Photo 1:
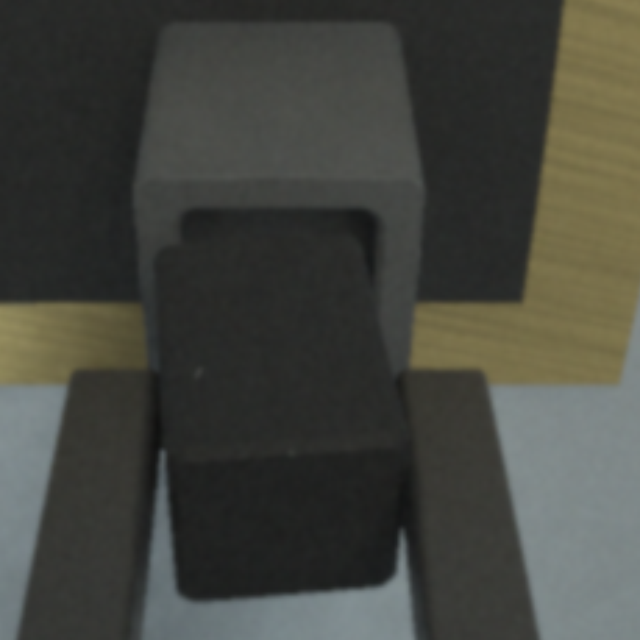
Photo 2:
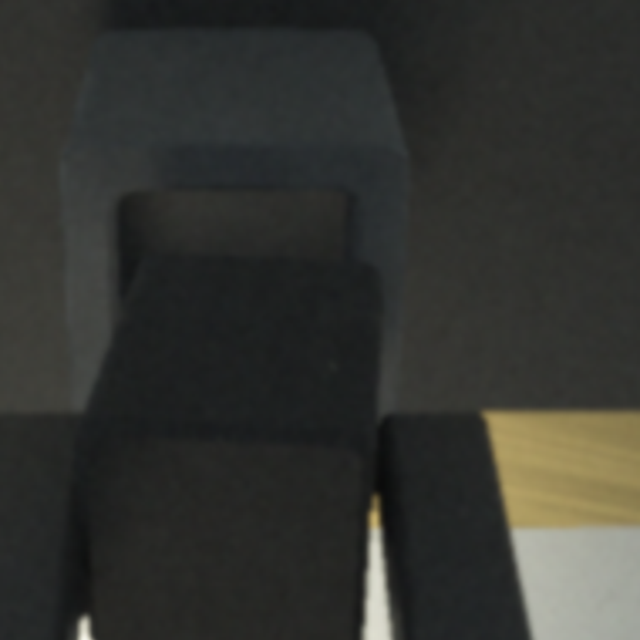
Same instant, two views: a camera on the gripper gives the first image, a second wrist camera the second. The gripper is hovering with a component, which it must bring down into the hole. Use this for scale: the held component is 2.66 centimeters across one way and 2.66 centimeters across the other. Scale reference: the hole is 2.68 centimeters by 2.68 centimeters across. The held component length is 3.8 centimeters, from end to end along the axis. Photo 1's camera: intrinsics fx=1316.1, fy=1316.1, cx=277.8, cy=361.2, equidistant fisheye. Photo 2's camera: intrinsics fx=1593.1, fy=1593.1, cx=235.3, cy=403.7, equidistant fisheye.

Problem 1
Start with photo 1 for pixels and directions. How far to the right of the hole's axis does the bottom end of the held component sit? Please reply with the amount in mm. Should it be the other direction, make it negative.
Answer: -3
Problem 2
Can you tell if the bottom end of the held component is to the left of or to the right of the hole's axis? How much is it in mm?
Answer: 3 mm left
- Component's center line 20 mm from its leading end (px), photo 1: (272, 418)
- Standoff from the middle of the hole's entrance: 9 mm
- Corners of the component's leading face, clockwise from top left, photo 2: (149, 258), (374, 267), (365, 461), (154, 450)
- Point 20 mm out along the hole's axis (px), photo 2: (234, 386)
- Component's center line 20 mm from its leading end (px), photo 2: (242, 455)
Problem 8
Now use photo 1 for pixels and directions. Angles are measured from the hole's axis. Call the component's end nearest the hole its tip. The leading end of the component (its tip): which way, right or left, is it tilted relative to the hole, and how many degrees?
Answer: Left, 6°
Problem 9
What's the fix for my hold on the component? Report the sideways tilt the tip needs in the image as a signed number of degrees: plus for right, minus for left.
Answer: 6°
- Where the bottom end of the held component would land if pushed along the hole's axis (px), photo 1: (258, 273)
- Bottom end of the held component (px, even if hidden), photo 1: (257, 314)
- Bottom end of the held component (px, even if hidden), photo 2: (260, 362)
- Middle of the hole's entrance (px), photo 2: (235, 301)
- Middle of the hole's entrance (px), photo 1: (278, 291)
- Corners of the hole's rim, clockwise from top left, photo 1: (178, 213), (379, 213), (370, 363), (187, 363)
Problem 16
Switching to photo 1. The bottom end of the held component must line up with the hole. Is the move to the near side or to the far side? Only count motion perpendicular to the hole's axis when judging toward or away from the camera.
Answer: Far side
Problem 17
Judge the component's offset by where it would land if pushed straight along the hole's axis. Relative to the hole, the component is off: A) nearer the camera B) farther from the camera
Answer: A
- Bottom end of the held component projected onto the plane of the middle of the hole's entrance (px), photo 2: (259, 326)
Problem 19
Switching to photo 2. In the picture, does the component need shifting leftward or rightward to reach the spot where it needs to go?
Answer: It needs shifting leftward.
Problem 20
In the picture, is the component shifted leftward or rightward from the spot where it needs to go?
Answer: It's shifted rightward.
